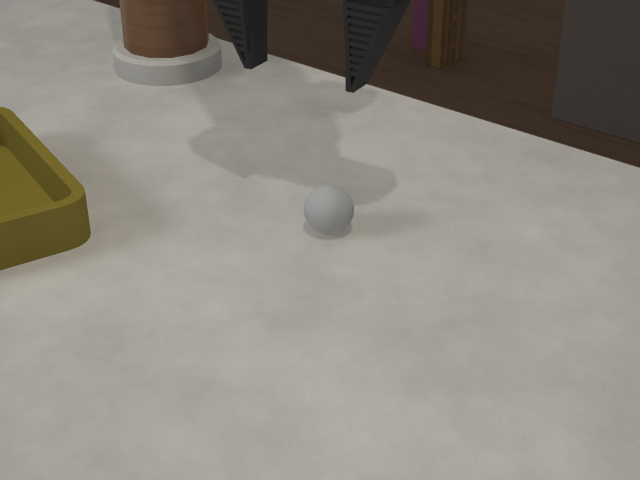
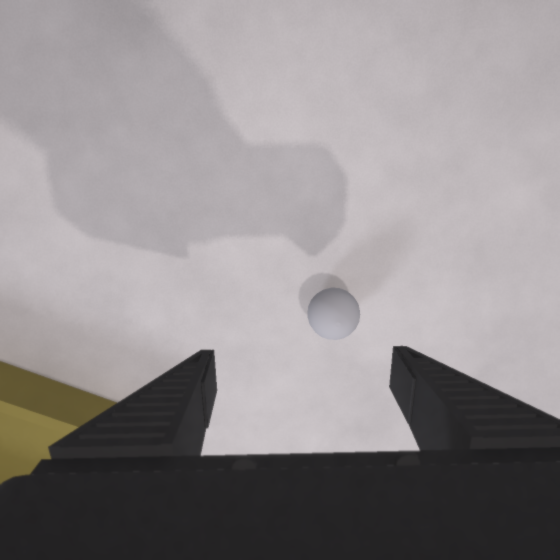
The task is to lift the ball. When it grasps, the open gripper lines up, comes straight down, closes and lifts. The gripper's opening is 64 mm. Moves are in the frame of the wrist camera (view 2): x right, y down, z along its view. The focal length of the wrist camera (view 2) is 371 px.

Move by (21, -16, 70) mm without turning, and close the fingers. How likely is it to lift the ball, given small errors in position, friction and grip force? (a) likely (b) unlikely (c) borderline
c

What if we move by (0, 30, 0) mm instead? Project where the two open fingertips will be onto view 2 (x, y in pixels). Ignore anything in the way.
(215, 452) and (390, 448)

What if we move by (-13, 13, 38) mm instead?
(201, 379) and (337, 376)
